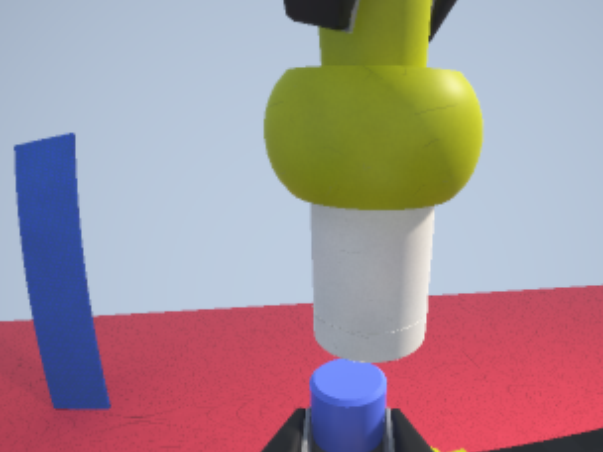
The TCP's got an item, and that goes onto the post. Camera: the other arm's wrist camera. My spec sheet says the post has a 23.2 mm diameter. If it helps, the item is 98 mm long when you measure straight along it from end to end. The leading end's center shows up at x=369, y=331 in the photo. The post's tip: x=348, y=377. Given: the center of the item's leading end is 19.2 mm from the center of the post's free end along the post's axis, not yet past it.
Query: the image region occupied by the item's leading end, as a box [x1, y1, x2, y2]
[314, 305, 424, 363]

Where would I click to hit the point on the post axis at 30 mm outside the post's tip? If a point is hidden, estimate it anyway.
x=348, y=287

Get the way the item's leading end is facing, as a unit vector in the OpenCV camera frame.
[0.01, 0.89, 0.46]

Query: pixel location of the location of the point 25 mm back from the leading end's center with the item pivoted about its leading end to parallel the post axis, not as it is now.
x=371, y=242

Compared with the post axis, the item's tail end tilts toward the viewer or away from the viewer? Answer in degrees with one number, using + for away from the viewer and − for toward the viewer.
0

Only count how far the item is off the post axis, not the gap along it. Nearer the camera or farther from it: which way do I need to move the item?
Farther from it.
